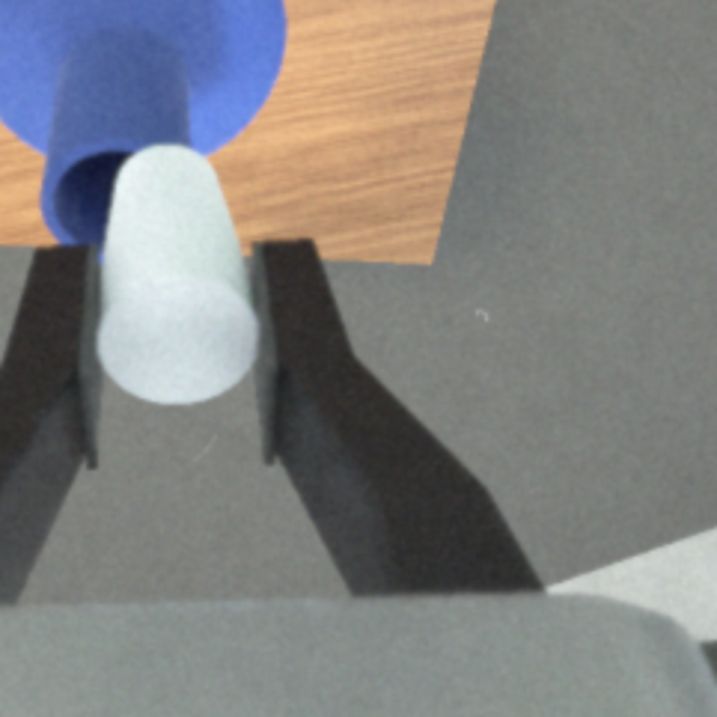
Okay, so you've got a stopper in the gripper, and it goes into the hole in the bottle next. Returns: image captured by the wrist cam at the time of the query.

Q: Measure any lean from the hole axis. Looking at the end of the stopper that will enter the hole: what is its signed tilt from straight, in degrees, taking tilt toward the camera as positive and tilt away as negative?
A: -3.6°
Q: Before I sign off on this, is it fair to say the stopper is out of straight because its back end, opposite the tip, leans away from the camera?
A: No
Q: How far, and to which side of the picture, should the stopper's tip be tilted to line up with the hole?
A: 1.6° to the right
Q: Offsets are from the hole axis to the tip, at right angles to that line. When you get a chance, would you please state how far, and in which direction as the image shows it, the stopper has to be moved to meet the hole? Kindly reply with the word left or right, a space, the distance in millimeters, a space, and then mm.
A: left 8.0 mm
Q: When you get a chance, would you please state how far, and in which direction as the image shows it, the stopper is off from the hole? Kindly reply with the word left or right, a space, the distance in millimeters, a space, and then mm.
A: right 8.0 mm
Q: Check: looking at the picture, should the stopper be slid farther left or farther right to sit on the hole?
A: Farther left
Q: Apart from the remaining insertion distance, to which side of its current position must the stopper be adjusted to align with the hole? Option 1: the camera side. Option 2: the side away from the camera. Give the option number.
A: 2
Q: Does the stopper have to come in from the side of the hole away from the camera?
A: No
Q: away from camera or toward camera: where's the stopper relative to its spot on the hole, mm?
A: toward camera, 3.4 mm
